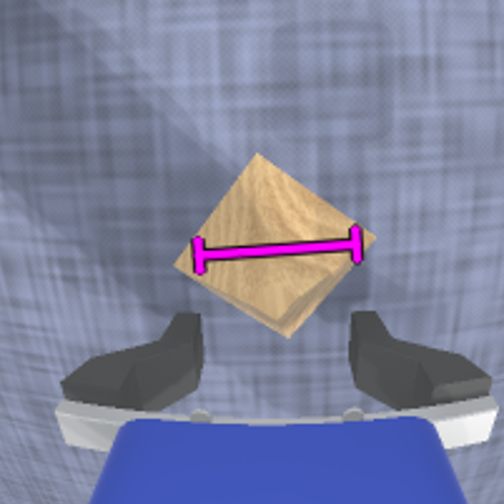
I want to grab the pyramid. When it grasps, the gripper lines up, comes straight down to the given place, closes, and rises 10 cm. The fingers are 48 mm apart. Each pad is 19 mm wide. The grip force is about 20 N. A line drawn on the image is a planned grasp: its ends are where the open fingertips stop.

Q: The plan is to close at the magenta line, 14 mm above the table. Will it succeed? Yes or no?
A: No
